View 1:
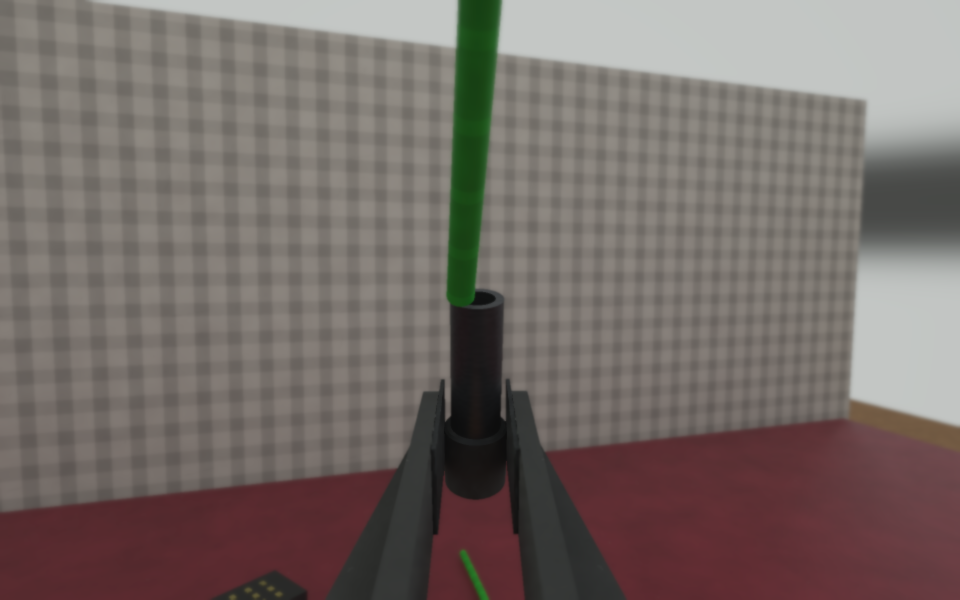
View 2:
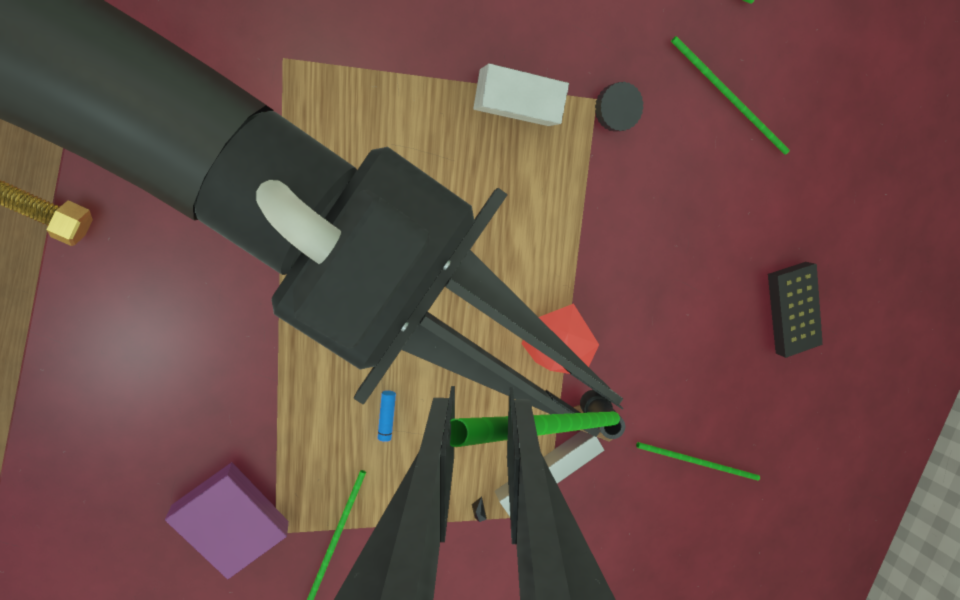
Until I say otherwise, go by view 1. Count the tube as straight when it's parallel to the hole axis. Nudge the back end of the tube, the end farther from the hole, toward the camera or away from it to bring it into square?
Away from it
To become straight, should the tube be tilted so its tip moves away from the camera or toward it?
It should be tilted so its tip moves toward the camera.
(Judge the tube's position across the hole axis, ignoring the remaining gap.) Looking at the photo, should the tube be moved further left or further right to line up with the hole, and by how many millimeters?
Further right, 3 mm
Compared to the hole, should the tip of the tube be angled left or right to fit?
Right.
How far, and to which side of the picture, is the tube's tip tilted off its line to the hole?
3° to the left
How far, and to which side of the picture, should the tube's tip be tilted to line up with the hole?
3° to the right
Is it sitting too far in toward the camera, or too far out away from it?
Too far in toward the camera
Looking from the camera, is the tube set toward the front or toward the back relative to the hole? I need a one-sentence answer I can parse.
It is set toward the front.
